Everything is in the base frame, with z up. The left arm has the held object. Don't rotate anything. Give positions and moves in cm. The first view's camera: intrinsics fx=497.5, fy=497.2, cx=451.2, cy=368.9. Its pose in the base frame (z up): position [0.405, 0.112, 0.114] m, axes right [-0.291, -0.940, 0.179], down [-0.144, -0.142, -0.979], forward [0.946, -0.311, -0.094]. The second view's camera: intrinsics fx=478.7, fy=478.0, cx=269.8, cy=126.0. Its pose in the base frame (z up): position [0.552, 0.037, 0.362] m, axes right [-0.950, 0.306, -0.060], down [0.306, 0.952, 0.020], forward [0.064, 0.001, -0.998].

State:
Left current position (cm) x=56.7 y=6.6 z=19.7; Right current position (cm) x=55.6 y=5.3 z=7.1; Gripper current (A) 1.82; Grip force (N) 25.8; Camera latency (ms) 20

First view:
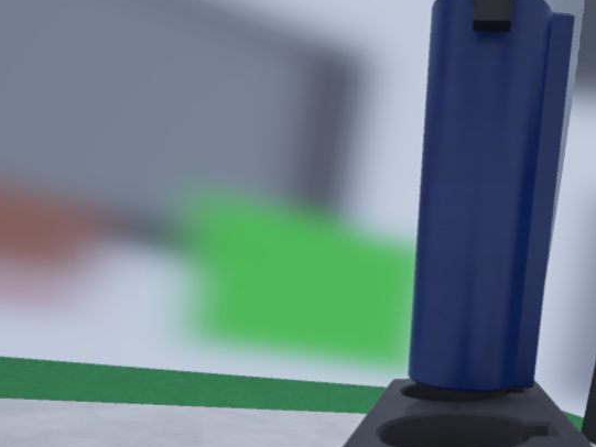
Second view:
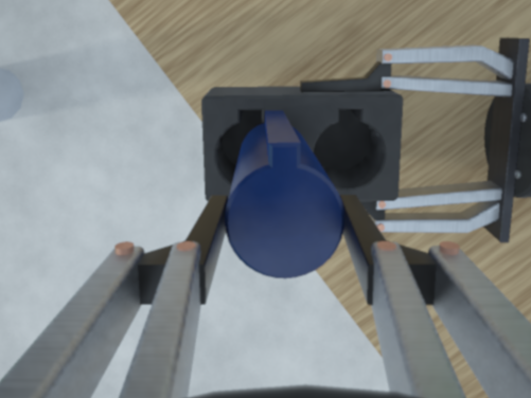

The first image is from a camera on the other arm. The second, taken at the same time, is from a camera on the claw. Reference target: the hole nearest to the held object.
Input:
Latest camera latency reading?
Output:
20 ms
